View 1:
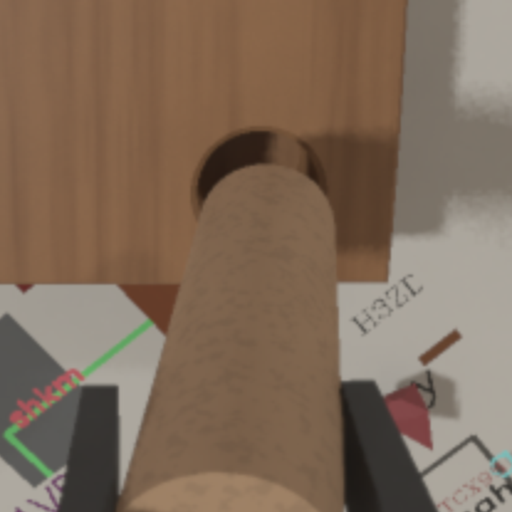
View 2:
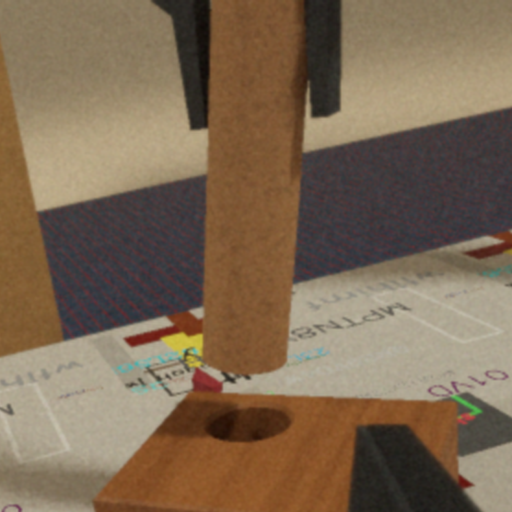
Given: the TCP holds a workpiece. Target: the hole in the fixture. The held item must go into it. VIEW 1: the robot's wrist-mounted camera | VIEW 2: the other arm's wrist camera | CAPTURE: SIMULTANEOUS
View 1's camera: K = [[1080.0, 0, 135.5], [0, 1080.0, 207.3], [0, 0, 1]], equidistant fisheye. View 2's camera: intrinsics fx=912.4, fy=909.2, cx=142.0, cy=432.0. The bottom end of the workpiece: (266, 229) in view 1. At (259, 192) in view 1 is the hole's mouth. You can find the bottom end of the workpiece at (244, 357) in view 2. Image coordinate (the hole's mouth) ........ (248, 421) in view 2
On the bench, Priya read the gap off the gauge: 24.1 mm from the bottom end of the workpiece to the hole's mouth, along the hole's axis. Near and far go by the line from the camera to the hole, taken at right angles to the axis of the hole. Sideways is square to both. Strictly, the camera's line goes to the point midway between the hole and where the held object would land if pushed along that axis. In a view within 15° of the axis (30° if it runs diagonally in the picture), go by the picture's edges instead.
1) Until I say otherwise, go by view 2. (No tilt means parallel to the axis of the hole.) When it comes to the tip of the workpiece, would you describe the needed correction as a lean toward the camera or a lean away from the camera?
Toward
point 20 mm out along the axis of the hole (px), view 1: (269, 221)
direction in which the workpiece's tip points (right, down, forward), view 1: [0.15, -0.34, 0.93]
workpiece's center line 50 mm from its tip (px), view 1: (254, 337)
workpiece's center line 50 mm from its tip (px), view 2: (251, 210)
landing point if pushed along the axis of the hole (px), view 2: (251, 421)
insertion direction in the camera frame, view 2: [0.16, 0.89, 0.43]
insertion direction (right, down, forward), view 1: [0.00, -0.32, 0.95]

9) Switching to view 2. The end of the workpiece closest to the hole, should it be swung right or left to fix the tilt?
It should be swung right.

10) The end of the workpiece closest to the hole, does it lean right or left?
It leans left.
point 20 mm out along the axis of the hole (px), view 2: (242, 368)
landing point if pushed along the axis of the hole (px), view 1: (254, 193)
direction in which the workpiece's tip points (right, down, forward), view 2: [0.01, 0.88, 0.47]
